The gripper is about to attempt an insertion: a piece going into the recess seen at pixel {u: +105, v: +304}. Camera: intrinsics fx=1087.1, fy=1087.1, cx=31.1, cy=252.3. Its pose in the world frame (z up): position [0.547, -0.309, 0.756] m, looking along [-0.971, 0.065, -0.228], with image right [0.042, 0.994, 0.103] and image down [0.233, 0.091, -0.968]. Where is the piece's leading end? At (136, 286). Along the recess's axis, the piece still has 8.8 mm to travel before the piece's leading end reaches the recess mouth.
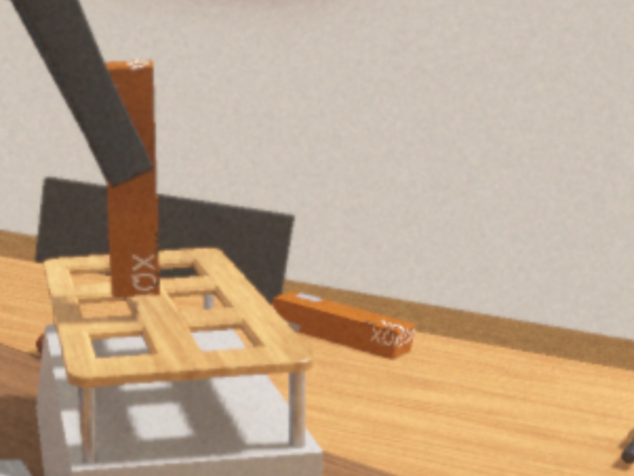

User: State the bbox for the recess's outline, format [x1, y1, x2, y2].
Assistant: [77, 292, 135, 316]
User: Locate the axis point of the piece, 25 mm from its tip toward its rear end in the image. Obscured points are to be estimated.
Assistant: (133, 216)
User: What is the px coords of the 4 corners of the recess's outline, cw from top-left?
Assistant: (77, 295), (125, 292), (135, 313), (83, 316)
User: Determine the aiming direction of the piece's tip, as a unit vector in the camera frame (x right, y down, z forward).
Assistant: [0.06, 0.97, 0.24]
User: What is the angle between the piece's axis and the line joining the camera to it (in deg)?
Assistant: 74.3
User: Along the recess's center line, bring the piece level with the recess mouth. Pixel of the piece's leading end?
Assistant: (137, 311)
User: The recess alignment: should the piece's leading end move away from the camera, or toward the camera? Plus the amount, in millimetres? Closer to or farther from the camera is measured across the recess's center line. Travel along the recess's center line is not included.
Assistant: Hard to tell from this view: somewhere between 4.0 mm away and 16.0 mm away. I'd look again from closer, or from another side.
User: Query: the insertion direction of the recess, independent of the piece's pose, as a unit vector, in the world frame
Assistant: [0.00, 0.16, -0.99]
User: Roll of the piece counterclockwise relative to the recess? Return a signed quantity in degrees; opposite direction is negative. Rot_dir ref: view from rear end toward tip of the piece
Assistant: -8.6
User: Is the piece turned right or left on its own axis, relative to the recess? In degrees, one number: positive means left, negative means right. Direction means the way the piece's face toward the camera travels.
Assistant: +8.6
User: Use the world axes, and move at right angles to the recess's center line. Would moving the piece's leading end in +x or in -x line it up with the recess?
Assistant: -x
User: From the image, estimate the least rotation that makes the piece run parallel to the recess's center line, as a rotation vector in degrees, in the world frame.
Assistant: [0, 0, 0]
